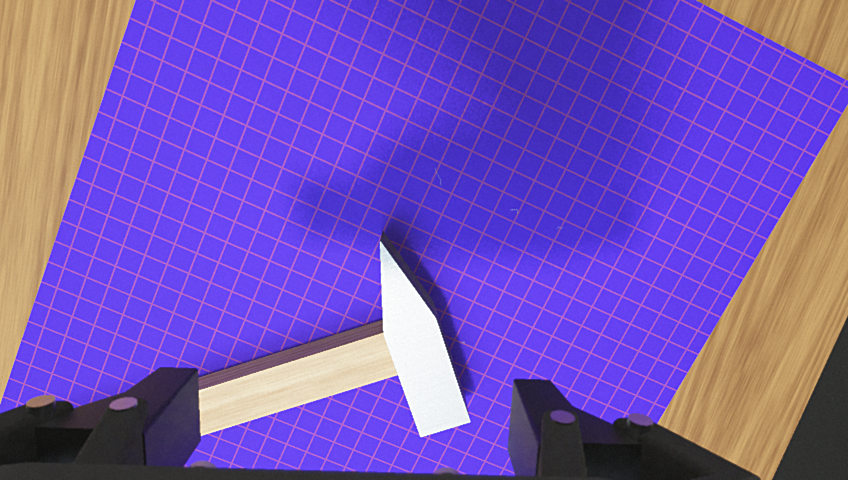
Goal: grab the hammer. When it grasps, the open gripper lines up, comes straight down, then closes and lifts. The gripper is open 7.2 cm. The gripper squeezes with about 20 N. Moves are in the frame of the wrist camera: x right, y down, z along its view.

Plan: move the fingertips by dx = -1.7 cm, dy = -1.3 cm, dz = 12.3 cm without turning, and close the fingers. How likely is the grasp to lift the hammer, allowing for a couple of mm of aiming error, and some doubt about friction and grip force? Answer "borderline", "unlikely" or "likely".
unlikely
